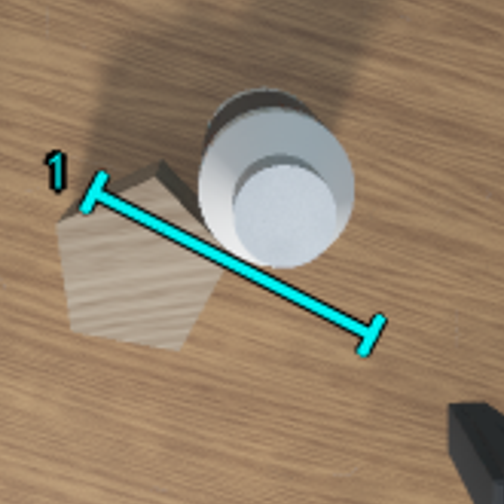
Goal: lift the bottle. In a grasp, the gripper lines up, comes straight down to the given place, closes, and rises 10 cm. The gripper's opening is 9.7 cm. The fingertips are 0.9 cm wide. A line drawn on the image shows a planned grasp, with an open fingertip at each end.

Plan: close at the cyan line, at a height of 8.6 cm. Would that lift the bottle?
No
